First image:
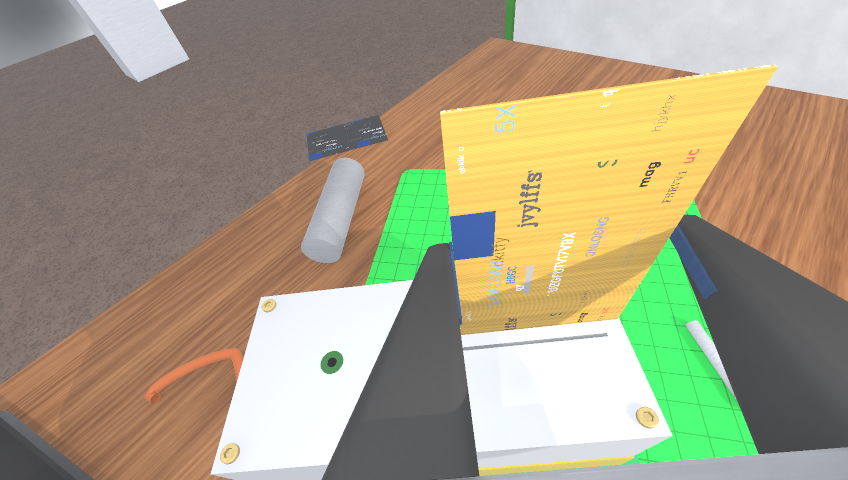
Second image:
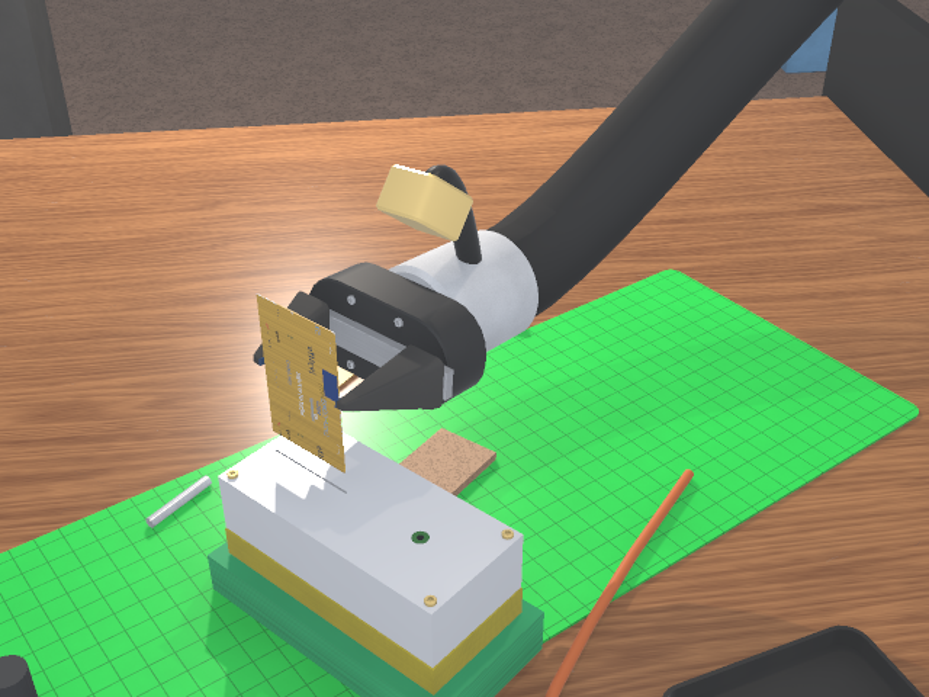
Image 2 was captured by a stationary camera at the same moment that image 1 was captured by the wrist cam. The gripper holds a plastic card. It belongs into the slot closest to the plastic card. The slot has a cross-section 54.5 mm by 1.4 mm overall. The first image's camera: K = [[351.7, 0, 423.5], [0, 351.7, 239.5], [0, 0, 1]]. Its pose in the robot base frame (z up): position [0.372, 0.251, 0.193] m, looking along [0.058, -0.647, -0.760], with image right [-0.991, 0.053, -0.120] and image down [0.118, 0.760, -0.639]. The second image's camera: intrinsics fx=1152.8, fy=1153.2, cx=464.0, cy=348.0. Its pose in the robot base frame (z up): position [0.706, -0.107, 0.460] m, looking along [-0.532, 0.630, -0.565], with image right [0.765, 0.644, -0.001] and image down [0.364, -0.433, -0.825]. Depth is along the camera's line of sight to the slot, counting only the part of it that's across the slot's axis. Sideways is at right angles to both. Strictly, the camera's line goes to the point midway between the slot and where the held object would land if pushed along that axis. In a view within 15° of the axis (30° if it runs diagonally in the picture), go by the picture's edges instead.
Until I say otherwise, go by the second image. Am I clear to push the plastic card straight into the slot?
Yes. It's lined up and straight, so push it straight in.
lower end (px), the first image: [537, 326]
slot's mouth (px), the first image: [534, 341]
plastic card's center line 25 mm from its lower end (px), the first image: [548, 288]
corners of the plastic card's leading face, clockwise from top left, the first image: [464, 332], [612, 317], [613, 319], [464, 334]
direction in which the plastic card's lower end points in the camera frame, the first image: [0.12, 0.64, 0.76]
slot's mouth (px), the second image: [310, 470]
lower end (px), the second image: [308, 451]
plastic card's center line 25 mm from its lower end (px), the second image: [304, 413]
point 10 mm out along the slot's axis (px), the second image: [308, 456]
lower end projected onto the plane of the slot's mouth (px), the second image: [310, 470]
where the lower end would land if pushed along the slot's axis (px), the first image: [533, 342]
